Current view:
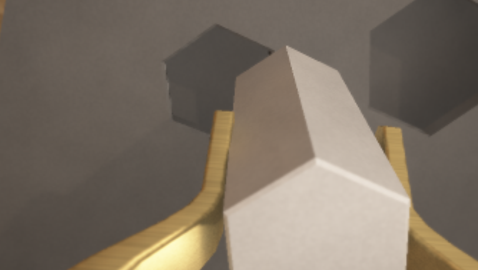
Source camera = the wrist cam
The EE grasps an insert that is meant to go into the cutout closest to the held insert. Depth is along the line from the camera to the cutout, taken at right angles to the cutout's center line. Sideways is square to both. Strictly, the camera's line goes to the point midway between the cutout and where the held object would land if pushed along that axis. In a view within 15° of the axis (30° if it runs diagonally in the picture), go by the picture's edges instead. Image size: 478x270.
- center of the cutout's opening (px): [221, 87]
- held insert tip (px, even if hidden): [288, 100]
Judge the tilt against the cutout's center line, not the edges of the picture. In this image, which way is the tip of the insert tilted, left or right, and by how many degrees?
Right, 8 degrees
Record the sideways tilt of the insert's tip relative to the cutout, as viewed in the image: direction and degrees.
Right, 8°
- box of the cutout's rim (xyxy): [165, 30, 274, 139]
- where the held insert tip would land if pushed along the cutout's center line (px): [280, 88]
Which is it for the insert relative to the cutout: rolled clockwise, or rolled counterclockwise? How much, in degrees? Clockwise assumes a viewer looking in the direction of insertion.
0°
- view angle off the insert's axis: 20°
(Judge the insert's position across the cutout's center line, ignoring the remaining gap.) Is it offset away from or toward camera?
Away
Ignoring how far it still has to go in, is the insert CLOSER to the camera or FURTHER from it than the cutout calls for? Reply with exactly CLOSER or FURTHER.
FURTHER
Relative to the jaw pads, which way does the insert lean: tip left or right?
left
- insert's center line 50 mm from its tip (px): [310, 214]
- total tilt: 8°
